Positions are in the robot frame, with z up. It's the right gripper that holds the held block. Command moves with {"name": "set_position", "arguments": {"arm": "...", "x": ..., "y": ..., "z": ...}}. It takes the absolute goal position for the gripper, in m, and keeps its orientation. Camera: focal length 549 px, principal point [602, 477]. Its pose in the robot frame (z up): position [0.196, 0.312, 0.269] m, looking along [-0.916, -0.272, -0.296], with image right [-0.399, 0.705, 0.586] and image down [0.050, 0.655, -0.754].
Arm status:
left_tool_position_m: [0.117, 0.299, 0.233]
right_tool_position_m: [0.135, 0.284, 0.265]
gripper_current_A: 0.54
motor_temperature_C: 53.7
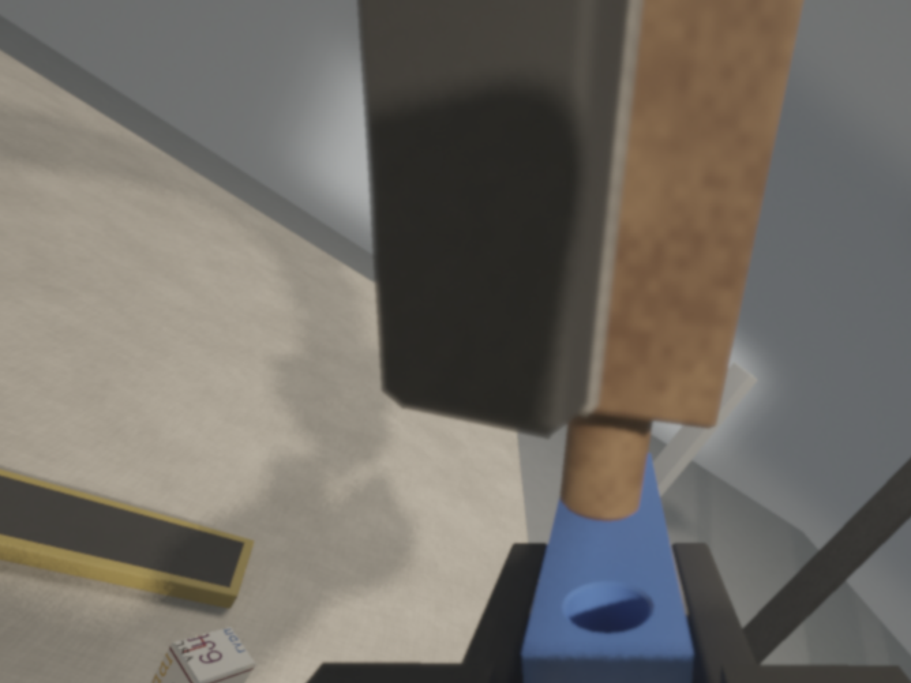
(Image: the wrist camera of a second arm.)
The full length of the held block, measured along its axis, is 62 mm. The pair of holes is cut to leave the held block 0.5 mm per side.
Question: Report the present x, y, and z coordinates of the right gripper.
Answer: [0.135, 0.284, 0.265]

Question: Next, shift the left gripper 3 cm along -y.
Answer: {"name": "set_position", "arguments": {"arm": "left", "x": 0.117, "y": 0.269, "z": 0.233}}

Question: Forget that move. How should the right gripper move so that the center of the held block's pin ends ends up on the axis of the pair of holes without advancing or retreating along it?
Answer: {"name": "set_position", "arguments": {"arm": "right", "x": 0.135, "y": 0.284, "z": 0.265}}
